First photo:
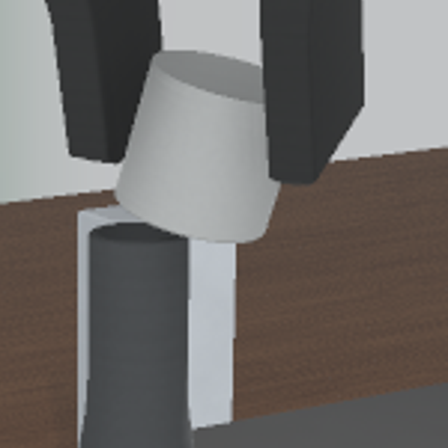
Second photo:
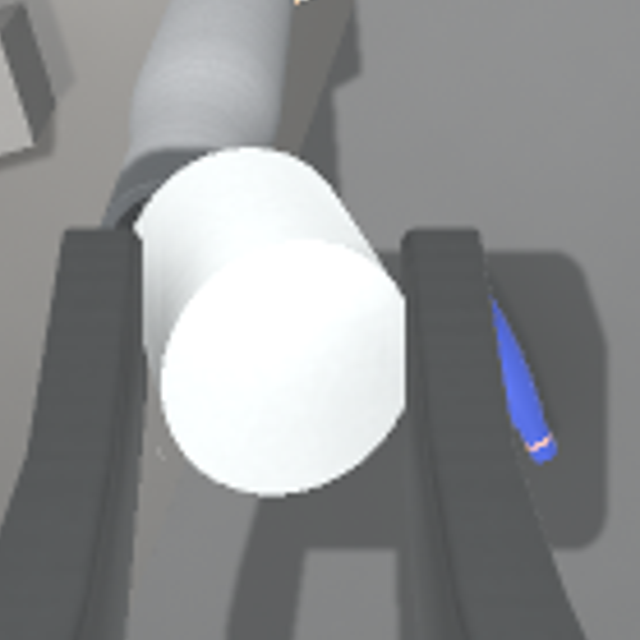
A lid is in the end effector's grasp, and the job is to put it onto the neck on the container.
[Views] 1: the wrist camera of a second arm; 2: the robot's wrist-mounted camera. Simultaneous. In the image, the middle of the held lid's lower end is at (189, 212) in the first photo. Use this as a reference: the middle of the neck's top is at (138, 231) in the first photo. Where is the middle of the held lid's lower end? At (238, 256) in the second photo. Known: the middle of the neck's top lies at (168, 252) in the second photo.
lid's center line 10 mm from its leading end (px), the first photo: (215, 126)
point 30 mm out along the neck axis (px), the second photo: (105, 495)
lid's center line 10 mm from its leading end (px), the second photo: (270, 324)
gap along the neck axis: 2.4 mm
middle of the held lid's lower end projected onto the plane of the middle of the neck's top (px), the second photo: (240, 242)
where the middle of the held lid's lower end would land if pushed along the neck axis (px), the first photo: (188, 234)

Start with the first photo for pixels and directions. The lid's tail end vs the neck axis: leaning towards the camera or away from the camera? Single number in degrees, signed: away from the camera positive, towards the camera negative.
-7

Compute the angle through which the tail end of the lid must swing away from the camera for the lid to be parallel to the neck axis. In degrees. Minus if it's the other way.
+7

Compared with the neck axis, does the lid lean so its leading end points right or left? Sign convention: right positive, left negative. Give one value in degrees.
-15

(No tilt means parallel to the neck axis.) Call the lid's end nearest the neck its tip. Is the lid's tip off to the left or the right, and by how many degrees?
The left, 15°

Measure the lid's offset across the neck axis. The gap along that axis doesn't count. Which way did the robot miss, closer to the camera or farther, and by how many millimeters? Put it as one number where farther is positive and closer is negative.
-1.2 mm

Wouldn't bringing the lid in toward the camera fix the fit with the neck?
No

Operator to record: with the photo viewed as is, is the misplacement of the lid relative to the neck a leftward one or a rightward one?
Rightward

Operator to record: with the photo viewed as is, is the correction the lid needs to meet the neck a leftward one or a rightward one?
Leftward
